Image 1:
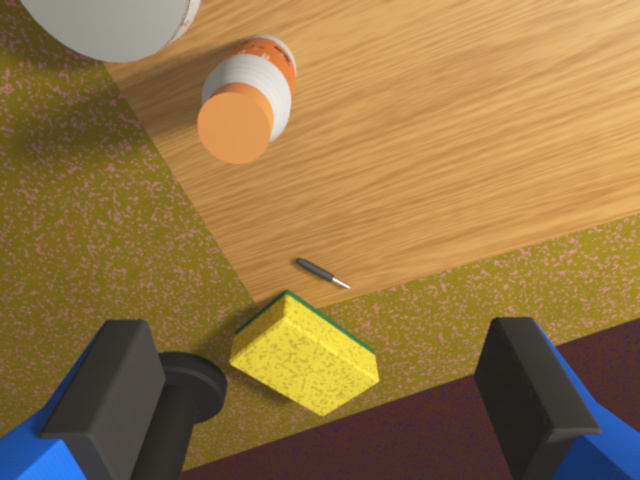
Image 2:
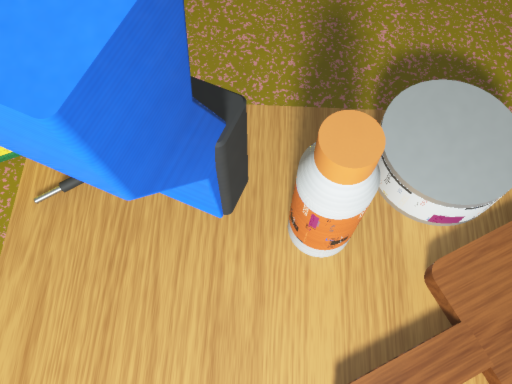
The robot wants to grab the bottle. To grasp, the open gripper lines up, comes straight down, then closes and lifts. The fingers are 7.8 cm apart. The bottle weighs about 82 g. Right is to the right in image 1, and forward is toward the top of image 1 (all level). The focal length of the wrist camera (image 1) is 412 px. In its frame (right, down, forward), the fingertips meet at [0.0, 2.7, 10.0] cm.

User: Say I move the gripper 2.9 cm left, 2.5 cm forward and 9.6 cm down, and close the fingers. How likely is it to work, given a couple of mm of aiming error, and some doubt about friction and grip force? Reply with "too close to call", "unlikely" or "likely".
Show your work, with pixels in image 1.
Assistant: Open fingertips: [146, 122] and [341, 122]
Their height above the table: 10.1 cm
Way in: clear.
The fingers overlap it by 0.8 cm from their tips.
Width at the pads: 2.7 cm
Once gripped, the pads press on it head-on.
Weight: about 82 g
Center of mass: [253, 90], 0.1 cm horizontally from the middle of where it's gripped
The pads can hold that.
Answer: likely
